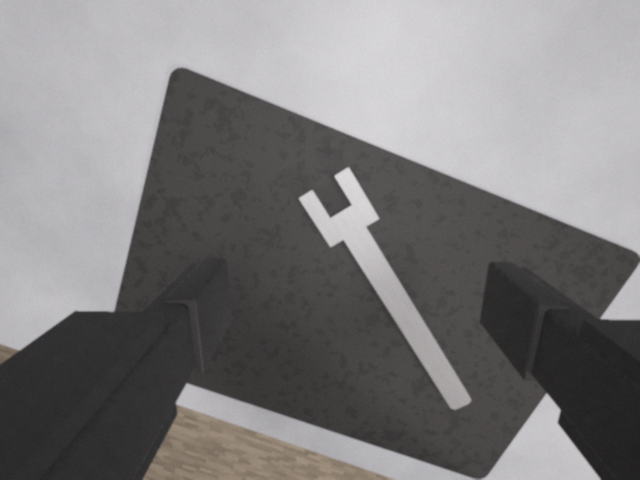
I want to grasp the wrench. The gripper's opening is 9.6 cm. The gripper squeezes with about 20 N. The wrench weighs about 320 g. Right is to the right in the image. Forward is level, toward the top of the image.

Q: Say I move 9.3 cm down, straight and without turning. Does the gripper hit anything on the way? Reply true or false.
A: false

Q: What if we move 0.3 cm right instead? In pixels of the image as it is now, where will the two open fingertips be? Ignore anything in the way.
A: (238, 289) and (492, 293)

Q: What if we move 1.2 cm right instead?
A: (260, 290) and (515, 293)
